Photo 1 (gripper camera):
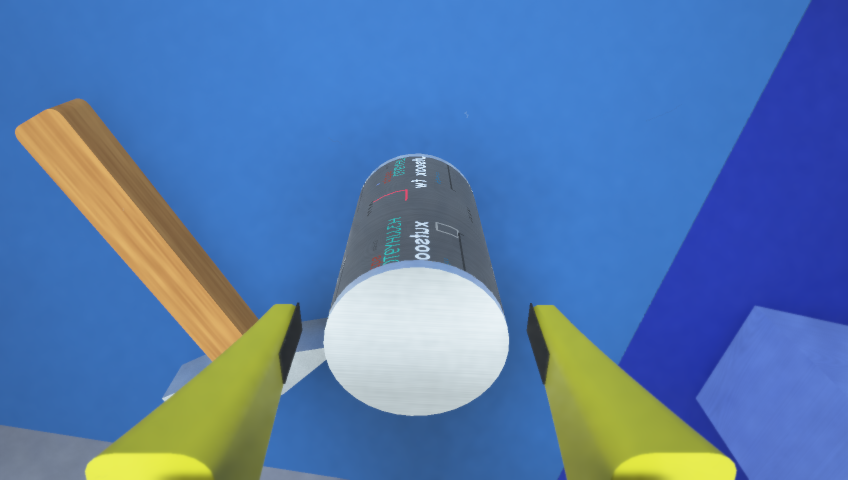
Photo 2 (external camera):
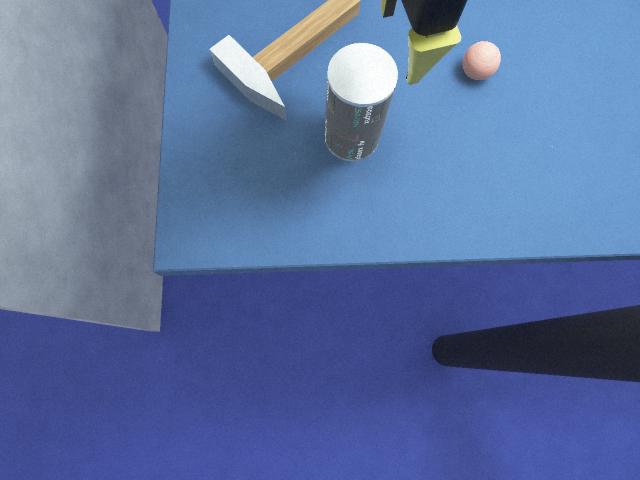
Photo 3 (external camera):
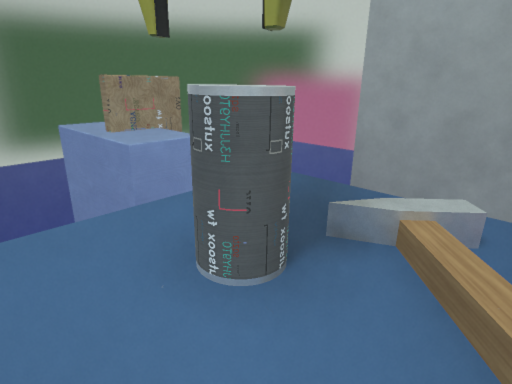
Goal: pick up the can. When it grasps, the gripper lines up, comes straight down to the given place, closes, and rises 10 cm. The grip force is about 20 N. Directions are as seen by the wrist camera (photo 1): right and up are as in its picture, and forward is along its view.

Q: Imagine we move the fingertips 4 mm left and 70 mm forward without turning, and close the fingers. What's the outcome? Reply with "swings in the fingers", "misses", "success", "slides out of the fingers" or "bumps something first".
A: bumps something first

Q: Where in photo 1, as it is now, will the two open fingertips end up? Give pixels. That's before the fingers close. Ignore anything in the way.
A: [330, 290] and [484, 291]

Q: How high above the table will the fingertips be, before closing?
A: 84 mm

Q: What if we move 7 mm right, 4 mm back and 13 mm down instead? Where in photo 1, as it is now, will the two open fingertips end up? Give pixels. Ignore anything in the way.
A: [322, 364] and [555, 365]

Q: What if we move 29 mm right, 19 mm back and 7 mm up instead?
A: [400, 300] and [660, 301]

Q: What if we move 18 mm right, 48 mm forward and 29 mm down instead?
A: [378, 374] and [549, 375]
